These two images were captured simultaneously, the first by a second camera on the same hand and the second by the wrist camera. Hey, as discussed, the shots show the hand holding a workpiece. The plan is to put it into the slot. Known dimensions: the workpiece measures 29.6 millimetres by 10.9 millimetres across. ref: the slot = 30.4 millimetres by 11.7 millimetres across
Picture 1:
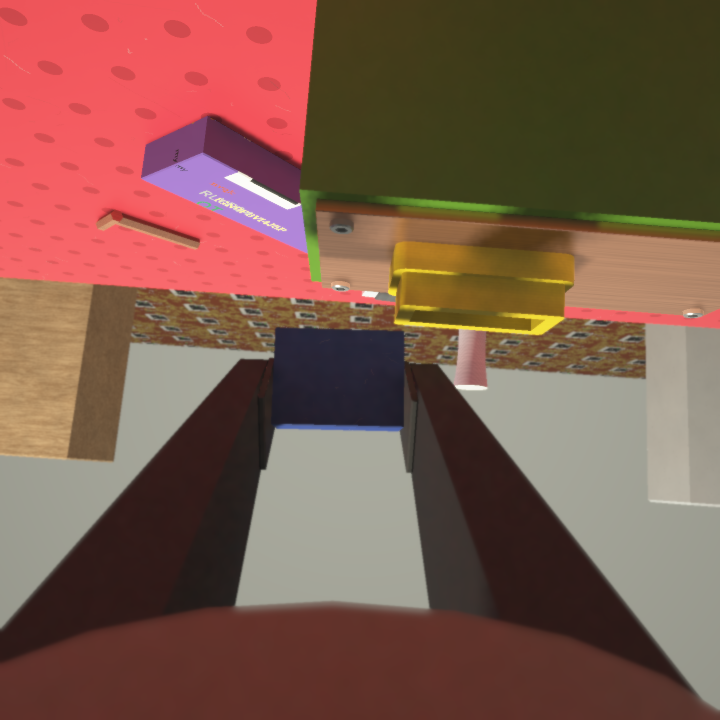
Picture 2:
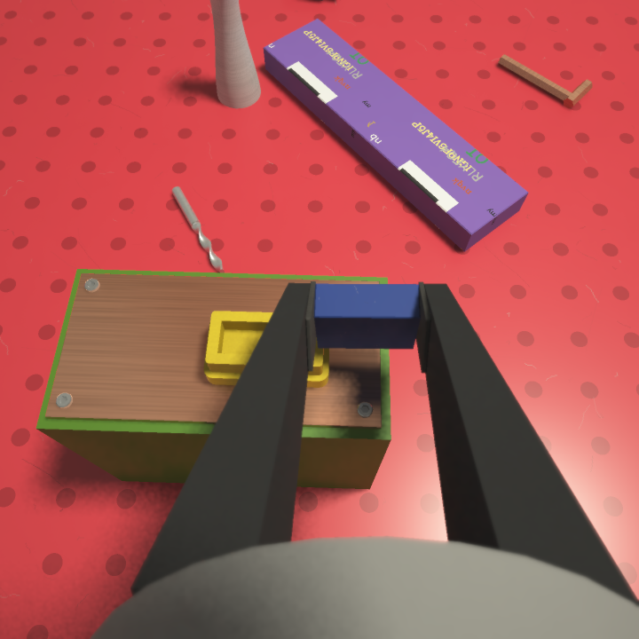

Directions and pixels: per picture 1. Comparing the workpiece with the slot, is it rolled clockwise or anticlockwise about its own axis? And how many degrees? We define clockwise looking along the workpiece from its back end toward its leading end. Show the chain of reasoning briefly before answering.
Across its leading end, its midline runs from (277, 332) to (402, 335)
Matched to the slot, that would run from (277, 332) to (402, 335)
So it's rolled about 0°
Final answer: 0°
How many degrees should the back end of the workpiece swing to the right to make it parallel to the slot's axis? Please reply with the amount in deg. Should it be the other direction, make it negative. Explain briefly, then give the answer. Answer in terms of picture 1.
Leading end at (340, 333)
20 mm back along its center line: (337, 418)
If it were straight, that would be at (333, 417)
The difference has a component of 4.2 px to the right
At about 4.3 px/mm, that's 4.2 / 4.3 = 1.0 mm
Its back end leans asin(1.0 / 20) = 3° that way, so its leading end points to the left
Final answer: -3
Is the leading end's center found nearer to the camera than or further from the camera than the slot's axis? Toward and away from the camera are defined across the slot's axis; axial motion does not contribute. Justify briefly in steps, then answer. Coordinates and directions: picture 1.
Picture 1: leading end at (340, 333), slot at (475, 320)
Picture 2: leading end at (365, 333), slot at (265, 338)
Let g be the gap along the axis, d the offset away from picture 1's camera, and s the offset to the right in picture 1
s ≈ -31.9 mm
In picture 1 it looks 3.9 mm out along the axis: 0.97 g + 0.25 d + 0.03 s = 3.9
In picture 2 it looks -5.1 mm out along the axis: 0.42 g + 0.89 d + 0.15 s = -5.1
Solving: g = 5.8 mm, d = -3.1 mm
Final answer: Nearer
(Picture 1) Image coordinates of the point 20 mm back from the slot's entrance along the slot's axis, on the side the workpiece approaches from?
(472, 403)
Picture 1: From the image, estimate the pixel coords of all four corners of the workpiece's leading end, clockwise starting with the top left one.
(275, 326), (404, 330), (400, 340), (279, 336)
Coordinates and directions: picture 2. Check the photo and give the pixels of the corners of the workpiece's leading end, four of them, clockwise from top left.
(319, 317), (411, 318), (413, 349), (318, 348)
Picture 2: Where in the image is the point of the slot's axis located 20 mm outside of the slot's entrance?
(260, 310)
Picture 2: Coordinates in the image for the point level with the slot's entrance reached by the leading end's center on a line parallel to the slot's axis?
(364, 340)
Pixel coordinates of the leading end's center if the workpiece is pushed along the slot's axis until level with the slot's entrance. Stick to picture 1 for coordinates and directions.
(341, 310)
